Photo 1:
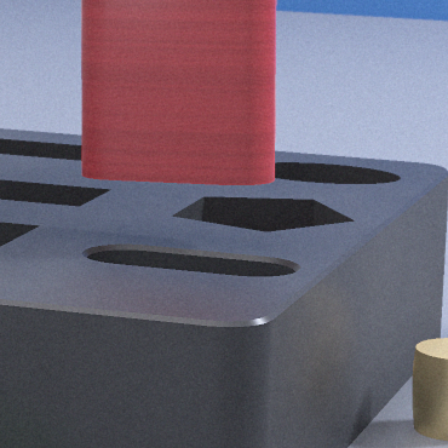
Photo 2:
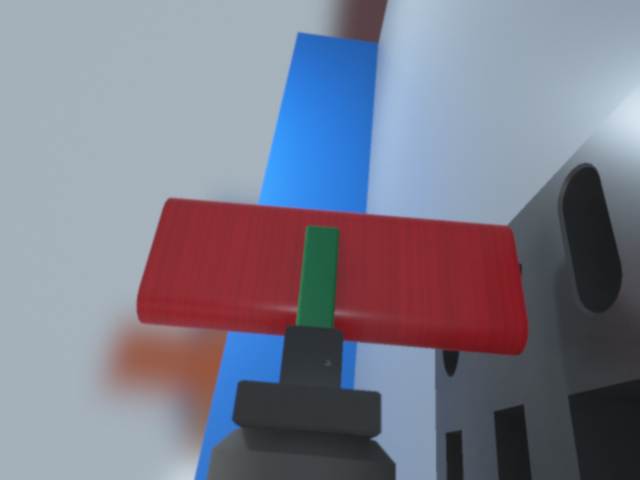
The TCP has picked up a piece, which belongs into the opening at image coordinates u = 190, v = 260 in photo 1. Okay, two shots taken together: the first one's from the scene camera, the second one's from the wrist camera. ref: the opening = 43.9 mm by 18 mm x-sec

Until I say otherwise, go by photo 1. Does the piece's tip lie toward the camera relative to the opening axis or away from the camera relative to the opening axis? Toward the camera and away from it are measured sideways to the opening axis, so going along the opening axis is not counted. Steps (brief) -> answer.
Photo 1: tip at (177, 177), opening at (190, 260)
Photo 2: tip at (509, 287), opening at (585, 235)
Let g be the gap along the axis, d the offset away from photo 1's camera, and s the offset to the right in photo 1
s ≈ -3.2 mm
In photo 1 it looks 17.4 mm out along the axis: 0.98 g + 0.21 d = 17.4
In photo 2 it looks 19.0 mm across the axis (down is positive): 0.77 d - 0.64 s = 19.0
Solving: g = 13.0 mm, d = 22.0 mm
Final answer: away
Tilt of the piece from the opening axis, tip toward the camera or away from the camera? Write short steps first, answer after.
Tip at (177, 177)
30 mm back along its center line: (177, 35)
If it were straight, that would be at (182, 36)
The difference has a component of 0.8 px away from the camera
At about 0.61 px/mm, that's 0.8 / 0.61 = 1.3 mm
Its rear end leans asin(1.3 / 30) = 2° that way, so its tip points toward the camera
Final answer: toward
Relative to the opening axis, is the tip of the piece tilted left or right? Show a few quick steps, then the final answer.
Tip at (177, 177)
30 mm back along its center line: (177, 35)
If it were straight, that would be at (182, 36)
The difference has a component of 4.1 px left
At about 4.78 px/mm, that's 4.1 / 4.78 = 0.9 mm
Its rear end leans asin(0.9 / 30) = 2° that way, so its tip points right
Final answer: right
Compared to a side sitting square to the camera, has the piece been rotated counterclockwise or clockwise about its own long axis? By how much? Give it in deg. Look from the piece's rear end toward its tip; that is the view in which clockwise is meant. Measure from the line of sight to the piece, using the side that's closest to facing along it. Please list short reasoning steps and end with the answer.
Across its tip, its midline runs from (85, 173) to (272, 181)
Square to the camera, that would run from (80, 177) to (275, 177)
So it's rolled about 17° clockwise
Final answer: clockwise, 17°
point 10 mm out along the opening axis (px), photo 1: (192, 212)
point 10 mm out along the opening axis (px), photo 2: (550, 230)
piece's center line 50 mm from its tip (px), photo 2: (348, 273)
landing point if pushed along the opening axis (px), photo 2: (550, 292)
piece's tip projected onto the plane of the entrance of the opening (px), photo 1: (175, 237)
